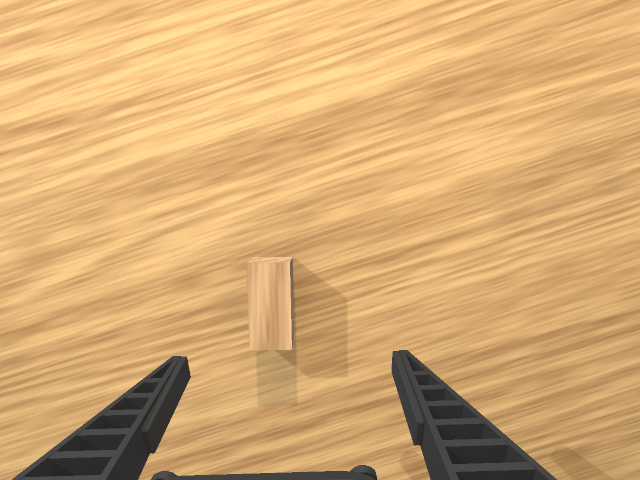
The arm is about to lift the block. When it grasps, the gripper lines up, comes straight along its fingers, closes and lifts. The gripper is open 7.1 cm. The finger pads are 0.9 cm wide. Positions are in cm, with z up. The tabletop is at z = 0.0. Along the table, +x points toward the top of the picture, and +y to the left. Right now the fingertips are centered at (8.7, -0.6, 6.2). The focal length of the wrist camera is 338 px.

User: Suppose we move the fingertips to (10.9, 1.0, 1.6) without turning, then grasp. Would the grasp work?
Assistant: Yes

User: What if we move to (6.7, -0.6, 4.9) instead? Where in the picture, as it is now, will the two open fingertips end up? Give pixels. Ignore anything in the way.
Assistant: (203, 398) and (383, 393)

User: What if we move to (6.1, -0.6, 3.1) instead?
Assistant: (217, 388) and (375, 384)
